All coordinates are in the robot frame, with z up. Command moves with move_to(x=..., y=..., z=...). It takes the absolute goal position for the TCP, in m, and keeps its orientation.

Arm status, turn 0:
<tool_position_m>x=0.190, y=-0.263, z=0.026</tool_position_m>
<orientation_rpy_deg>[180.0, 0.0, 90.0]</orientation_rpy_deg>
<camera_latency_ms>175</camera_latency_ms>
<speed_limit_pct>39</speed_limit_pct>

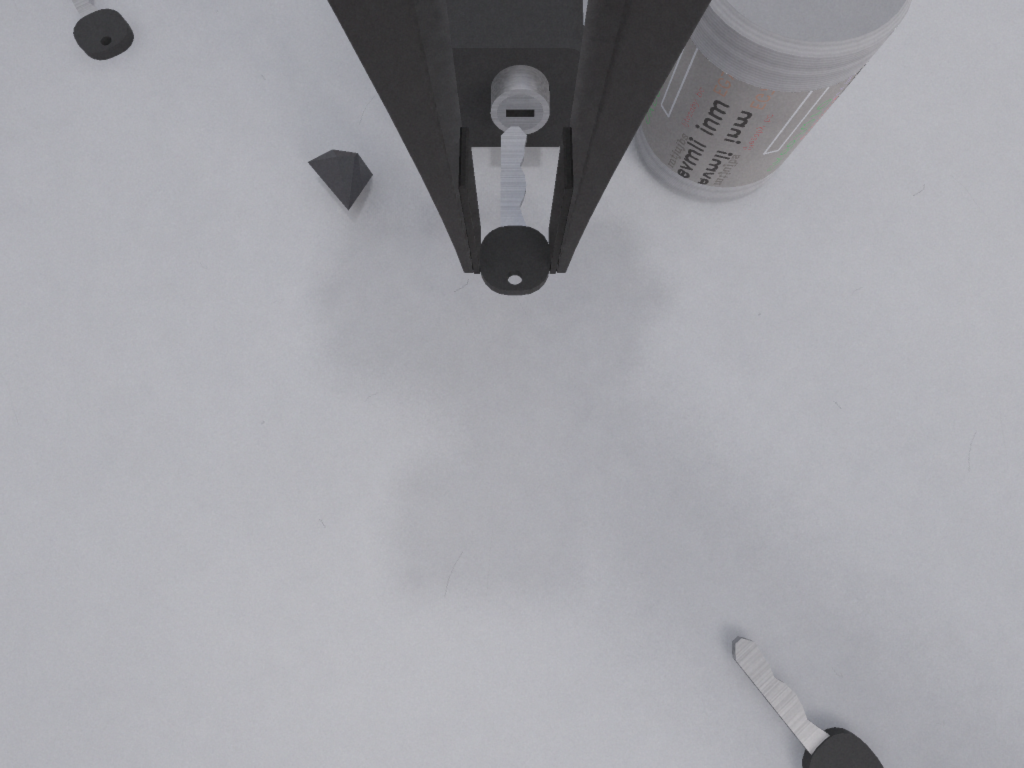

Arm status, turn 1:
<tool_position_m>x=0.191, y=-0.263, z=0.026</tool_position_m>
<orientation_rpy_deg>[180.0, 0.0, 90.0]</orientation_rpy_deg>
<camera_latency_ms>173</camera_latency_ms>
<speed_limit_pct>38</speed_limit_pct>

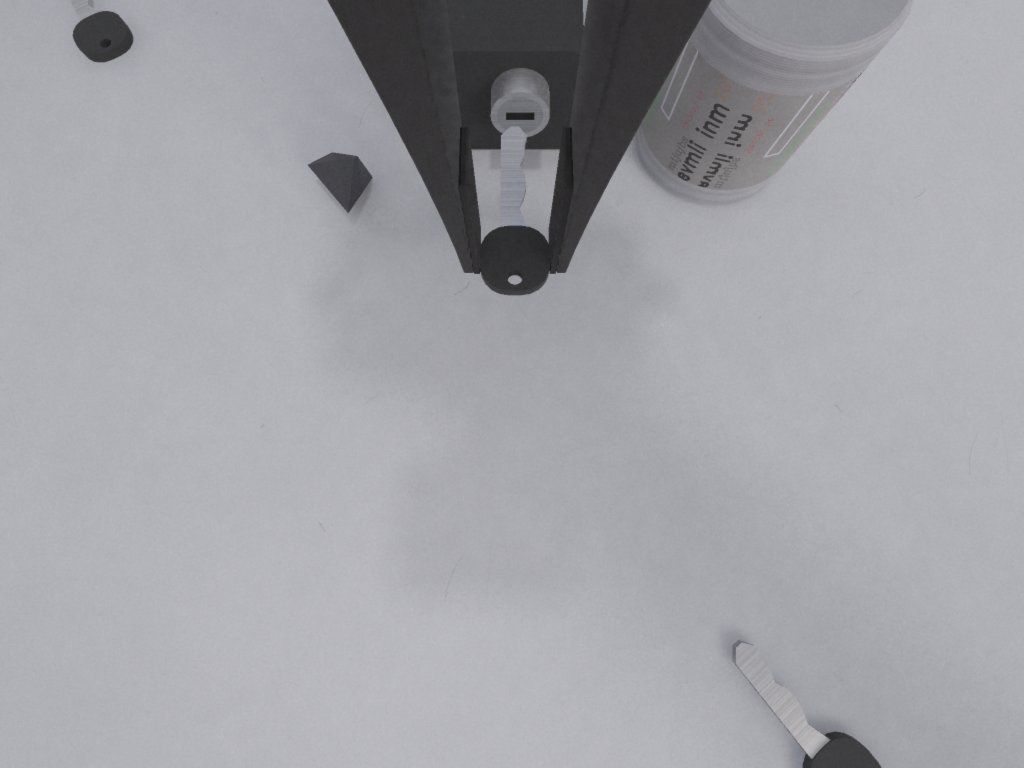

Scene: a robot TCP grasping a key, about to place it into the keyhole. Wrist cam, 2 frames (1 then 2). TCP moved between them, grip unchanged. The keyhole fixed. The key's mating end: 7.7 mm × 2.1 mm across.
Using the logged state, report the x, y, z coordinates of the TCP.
x=0.191, y=-0.263, z=0.026

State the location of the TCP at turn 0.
x=0.190, y=-0.263, z=0.026

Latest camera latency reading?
173 ms
